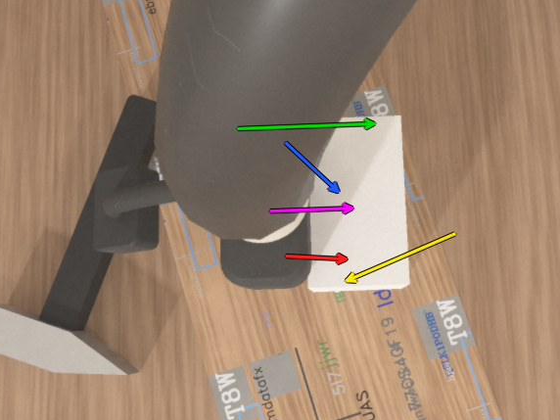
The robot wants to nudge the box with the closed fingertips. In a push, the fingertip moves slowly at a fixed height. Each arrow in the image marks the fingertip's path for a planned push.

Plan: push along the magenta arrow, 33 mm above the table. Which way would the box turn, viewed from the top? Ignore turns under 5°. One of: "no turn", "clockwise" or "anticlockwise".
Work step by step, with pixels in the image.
The push goes from [270, 211] to [351, 208].
In the image, it goes mostly right.
The center of mass is at [354, 208].
The push's line passes through the center of mass.
Pushing right, through the center of mass, slides it with almost no turn.
Answer: no turn
